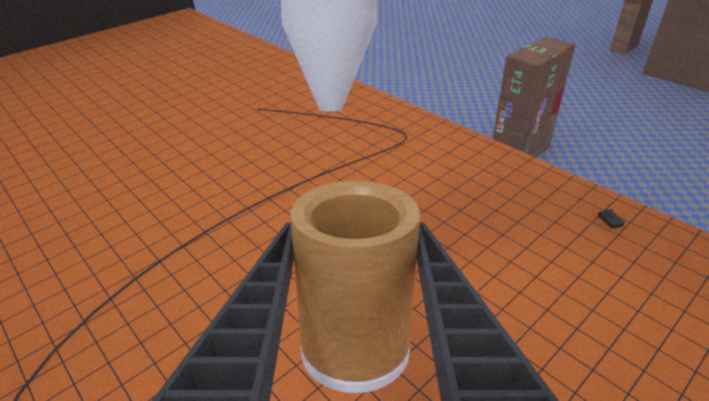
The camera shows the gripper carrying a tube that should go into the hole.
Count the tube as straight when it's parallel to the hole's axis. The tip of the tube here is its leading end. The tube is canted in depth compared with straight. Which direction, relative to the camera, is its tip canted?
Toward the camera

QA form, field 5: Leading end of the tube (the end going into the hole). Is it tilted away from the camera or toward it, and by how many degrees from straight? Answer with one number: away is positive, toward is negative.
-11°

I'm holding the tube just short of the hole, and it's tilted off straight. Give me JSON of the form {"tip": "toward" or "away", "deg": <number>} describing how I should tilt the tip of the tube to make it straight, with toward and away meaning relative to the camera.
{"tip": "away", "deg": 11}

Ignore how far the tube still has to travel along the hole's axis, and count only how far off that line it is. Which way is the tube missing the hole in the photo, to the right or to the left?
It's missing it to the left.
